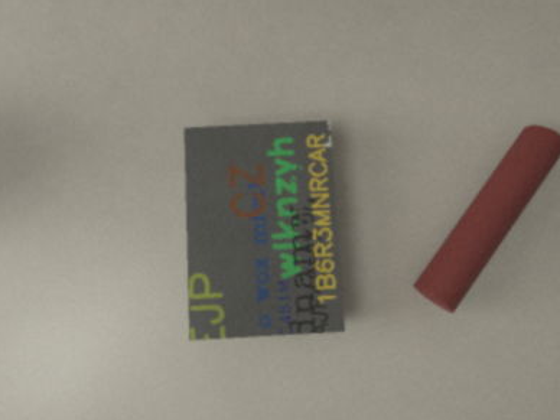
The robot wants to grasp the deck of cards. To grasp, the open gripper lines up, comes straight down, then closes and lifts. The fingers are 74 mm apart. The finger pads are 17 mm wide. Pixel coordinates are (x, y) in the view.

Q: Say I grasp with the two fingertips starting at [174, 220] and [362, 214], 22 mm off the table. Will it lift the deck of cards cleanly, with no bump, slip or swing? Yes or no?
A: No
